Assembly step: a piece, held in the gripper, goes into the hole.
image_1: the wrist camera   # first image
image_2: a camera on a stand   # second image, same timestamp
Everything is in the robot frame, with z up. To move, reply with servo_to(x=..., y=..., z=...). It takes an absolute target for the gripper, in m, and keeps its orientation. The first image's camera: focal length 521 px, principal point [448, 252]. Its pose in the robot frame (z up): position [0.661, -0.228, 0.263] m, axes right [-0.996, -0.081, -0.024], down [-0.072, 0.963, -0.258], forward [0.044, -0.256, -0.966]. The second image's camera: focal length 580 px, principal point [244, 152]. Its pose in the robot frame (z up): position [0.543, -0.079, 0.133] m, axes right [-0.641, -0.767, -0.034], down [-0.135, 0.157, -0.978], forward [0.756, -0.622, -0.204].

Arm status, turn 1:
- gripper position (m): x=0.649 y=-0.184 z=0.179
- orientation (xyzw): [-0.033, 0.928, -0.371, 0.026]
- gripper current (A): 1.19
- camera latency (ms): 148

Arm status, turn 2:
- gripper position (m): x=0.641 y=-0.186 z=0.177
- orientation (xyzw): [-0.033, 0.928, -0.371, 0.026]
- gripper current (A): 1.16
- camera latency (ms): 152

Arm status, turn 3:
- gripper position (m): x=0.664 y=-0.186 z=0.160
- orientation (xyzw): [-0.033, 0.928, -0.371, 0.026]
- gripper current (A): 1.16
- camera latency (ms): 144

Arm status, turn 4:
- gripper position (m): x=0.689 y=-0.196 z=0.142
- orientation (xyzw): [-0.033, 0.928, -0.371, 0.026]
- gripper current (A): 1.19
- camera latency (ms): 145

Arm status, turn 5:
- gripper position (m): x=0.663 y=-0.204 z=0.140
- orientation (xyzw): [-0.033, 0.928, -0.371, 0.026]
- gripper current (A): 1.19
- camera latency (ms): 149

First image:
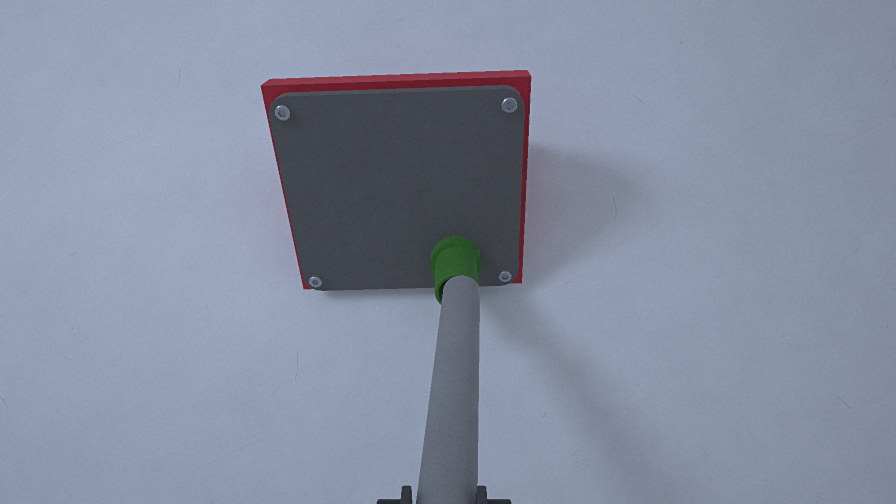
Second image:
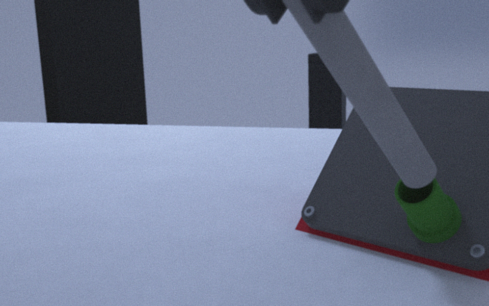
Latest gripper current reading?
1.19 A

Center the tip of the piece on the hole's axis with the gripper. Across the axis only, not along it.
servo_to(x=0.664, y=-0.201, z=0.137)
